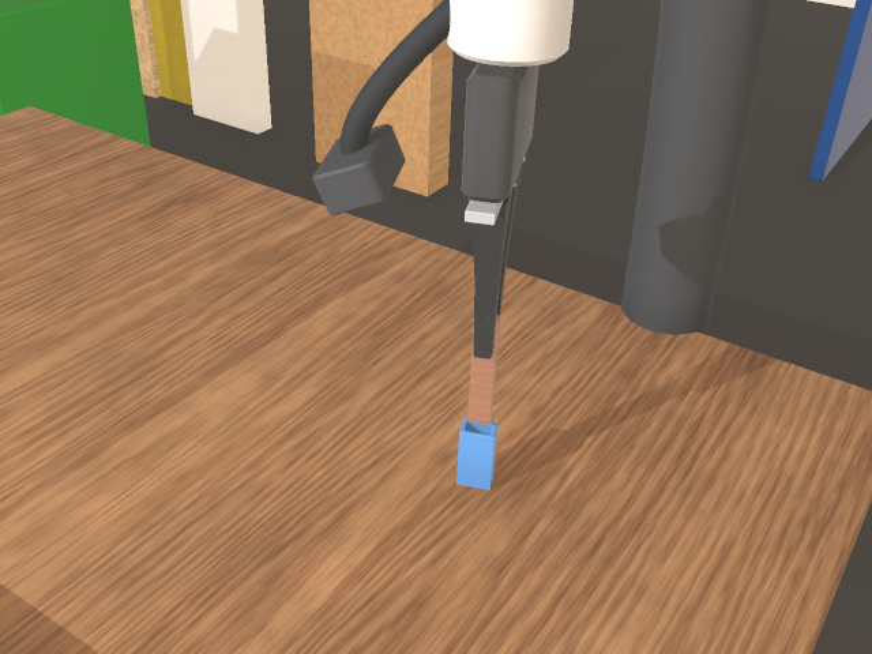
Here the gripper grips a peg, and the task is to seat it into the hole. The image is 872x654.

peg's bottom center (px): (479, 419)
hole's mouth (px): (479, 427)
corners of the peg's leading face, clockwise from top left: (469, 413), (492, 417), (490, 425), (466, 421)
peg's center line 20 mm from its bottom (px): (481, 393)
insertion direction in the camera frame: [-0.03, 0.84, 0.55]
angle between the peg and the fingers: 0°
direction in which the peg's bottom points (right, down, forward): [-0.03, 0.84, 0.54]
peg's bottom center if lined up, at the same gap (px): (479, 419)
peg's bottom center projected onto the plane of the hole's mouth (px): (479, 427)
